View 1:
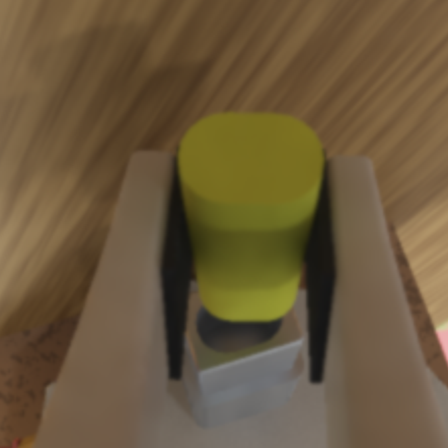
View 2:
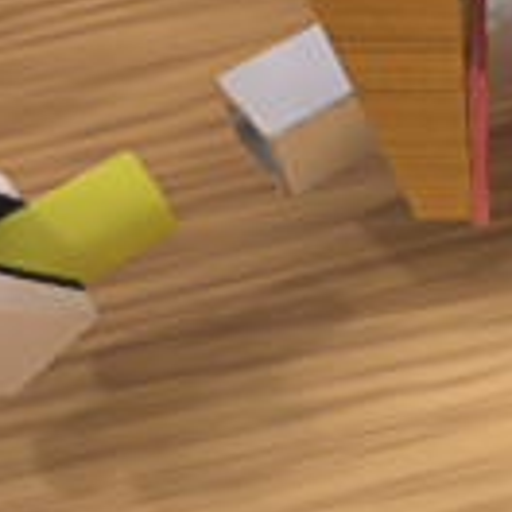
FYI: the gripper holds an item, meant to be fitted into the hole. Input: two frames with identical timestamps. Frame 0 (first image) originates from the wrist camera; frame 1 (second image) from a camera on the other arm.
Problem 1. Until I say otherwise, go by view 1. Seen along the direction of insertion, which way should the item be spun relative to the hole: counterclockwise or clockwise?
It should be spun counterclockwise.
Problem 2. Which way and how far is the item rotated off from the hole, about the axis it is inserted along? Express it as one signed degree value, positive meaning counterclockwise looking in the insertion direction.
-20°
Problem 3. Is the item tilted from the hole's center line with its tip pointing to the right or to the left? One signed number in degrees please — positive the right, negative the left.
1
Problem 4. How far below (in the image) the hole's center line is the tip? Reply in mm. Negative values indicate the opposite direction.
0
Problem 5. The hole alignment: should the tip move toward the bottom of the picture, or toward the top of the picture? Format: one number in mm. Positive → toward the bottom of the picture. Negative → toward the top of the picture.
0
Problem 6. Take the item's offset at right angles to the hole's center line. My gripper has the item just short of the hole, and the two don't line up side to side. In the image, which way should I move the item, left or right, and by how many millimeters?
Left, 1 mm
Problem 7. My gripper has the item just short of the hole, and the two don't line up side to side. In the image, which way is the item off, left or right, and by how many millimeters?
Right, 1 mm
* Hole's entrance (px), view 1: (239, 319)
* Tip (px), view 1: (247, 288)
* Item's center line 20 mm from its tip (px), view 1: (249, 237)
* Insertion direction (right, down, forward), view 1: [-0.01, 0.42, 0.91]
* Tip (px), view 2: (151, 189)
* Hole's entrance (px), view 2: (251, 139)
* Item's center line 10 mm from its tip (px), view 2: (86, 226)
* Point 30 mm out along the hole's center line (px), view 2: (57, 245)
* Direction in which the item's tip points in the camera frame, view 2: [0.78, -0.50, 0.38]
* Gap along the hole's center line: 16 mm
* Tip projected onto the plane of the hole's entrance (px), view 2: (248, 136)
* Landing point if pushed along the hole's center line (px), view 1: (244, 317)
